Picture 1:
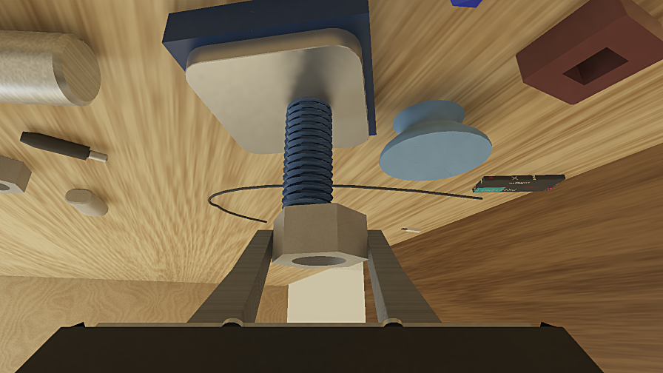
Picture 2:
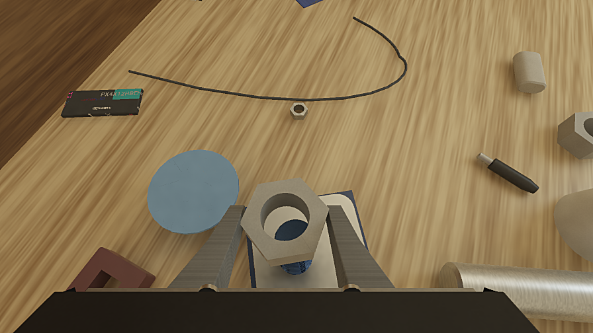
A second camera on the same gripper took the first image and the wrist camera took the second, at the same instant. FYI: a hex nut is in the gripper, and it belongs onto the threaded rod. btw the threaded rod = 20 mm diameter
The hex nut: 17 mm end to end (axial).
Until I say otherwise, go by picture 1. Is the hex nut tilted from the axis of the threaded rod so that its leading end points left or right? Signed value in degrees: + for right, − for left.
0
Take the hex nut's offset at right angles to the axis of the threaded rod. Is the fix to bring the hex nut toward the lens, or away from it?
Toward the lens, 5.1 mm.
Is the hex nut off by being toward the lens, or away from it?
Away from the lens, 5.1 mm.
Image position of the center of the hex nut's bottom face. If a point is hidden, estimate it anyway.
[319, 217]
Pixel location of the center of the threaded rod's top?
[307, 210]
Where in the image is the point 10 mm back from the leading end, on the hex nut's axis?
[319, 242]
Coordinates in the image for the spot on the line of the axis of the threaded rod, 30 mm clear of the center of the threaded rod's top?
[305, 293]
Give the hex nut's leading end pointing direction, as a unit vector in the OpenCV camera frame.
[-0.01, -0.92, 0.39]
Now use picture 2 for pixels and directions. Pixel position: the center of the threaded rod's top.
[295, 239]
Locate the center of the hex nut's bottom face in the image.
[286, 227]
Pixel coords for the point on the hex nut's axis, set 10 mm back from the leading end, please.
[285, 221]
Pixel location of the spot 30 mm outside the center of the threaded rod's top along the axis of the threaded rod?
[295, 220]
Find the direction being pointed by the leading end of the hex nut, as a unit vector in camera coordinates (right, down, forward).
[0.01, 0.46, 0.89]
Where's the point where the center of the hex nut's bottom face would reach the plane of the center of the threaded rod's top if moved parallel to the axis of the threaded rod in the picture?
[286, 228]
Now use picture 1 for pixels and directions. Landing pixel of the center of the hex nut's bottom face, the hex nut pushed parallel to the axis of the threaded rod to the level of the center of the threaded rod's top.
[319, 214]
